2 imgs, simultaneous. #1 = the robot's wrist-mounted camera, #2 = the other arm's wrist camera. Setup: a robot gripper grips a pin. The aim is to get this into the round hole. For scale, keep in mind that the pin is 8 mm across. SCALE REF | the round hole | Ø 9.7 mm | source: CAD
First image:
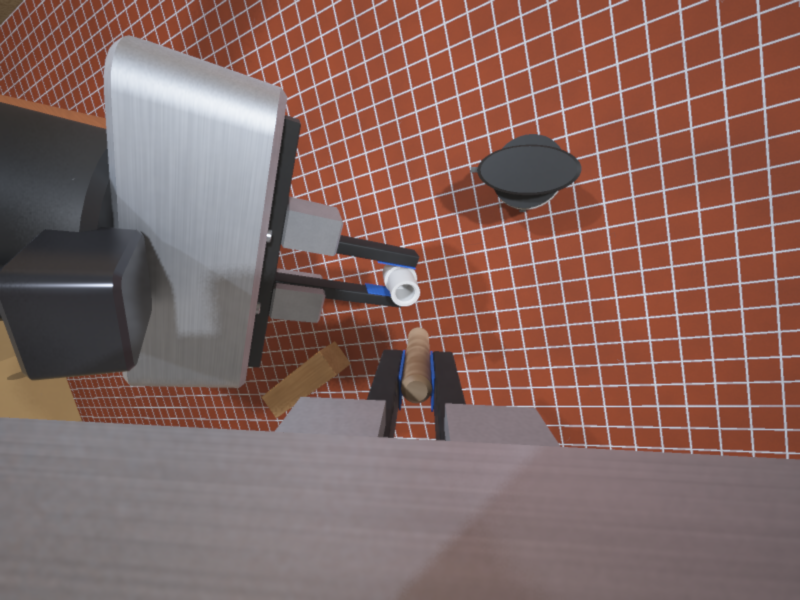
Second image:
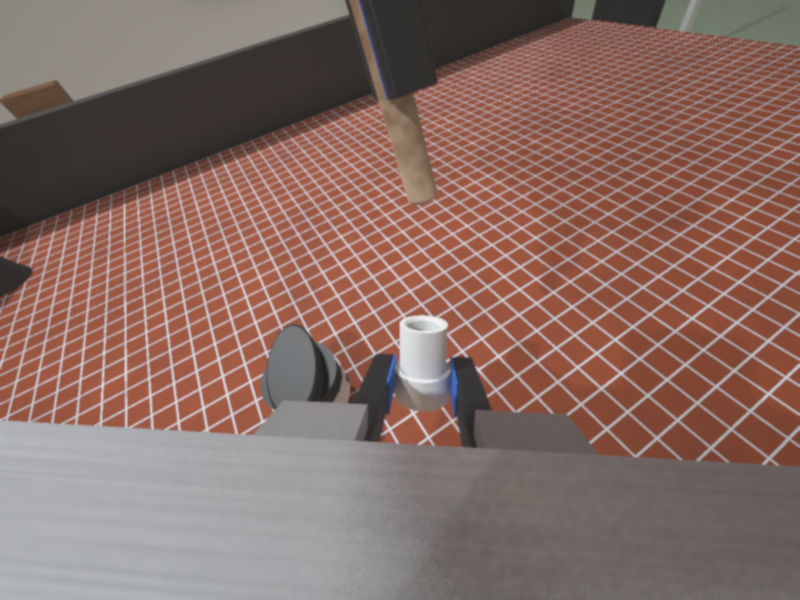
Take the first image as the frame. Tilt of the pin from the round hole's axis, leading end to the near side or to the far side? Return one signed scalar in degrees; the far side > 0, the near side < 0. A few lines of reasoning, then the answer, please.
Leading end at (418, 336)
30 mm back along its center line: (417, 365)
If it were straight, that would be at (437, 393)
The difference has a component of 26.9 px to the near side
At about 2.27 px/mm, that's 26.9 / 2.27 = 11.9 mm
Its rear end leans asin(11.9 / 30) = 23° that way, so its leading end points to the far side
=> 23

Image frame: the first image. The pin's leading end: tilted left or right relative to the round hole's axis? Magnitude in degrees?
right, 6°

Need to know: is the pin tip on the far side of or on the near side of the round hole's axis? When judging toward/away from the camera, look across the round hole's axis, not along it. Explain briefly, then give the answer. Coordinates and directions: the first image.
The first image: leading end at (418, 336), round hole at (405, 293)
The second image: leading end at (423, 200), round hole at (423, 323)
Let g be the gap along the axis, d the offset away from the first image's camera, and s the offset to the right in the first image
s ≈ -0.7 mm
In the first image it looks 17.7 mm out along the axis: 0.53 g + 0.85 d = 17.7
In the second image it looks 32.5 mm out along the axis: 0.93 g + 0.2 d + 0.3 s = 32.5
Solving: g = 35.4 mm, d = -1.3 mm
=> near side
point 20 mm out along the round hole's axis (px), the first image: (413, 316)
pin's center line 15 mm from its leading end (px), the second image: (408, 141)
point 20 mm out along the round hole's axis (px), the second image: (424, 257)
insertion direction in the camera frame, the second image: [0.00, 0.96, 0.27]
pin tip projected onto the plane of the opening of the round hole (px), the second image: (421, 325)
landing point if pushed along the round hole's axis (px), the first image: (403, 292)

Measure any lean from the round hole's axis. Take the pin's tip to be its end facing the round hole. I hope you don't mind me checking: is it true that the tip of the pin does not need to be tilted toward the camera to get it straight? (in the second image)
No

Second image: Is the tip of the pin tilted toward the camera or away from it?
away

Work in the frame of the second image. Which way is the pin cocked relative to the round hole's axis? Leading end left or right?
right
